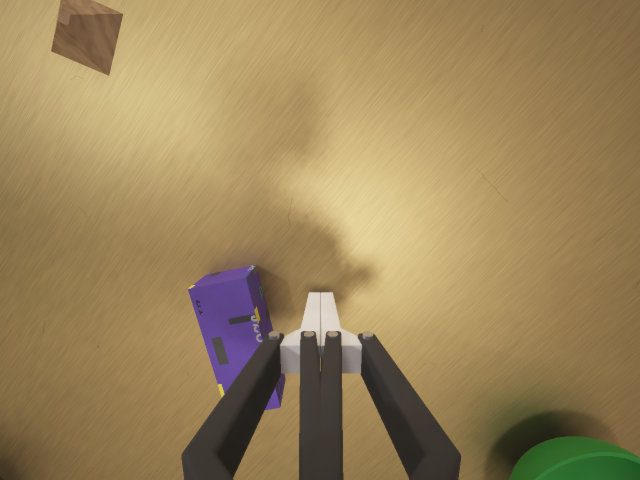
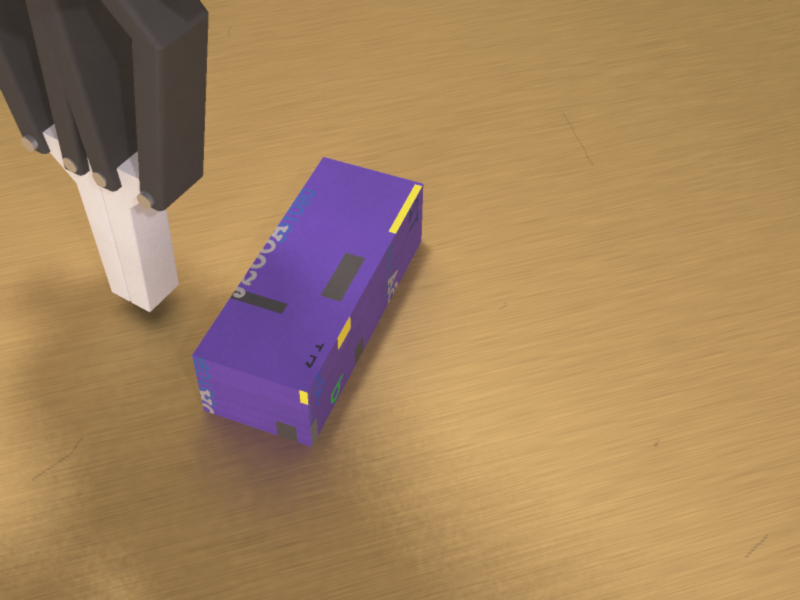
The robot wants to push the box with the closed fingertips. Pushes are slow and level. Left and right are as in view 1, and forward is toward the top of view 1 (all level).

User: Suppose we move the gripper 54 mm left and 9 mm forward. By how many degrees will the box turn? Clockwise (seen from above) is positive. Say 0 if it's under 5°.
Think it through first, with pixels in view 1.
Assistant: The push goes from (320, 302) to (235, 289).
In view 1, it goes mostly left.
The center of mass is at (242, 339). Projected to the push's height, it's at (245, 332).
The push's line passes above the center of mass.
Pushing left, above the center of mass, turns it counterclockwise.
Answer: -28

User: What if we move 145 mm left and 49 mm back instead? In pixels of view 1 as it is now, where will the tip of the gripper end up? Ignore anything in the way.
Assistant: (105, 369)

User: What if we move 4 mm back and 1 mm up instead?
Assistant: (320, 308)

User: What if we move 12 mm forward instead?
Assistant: (320, 284)
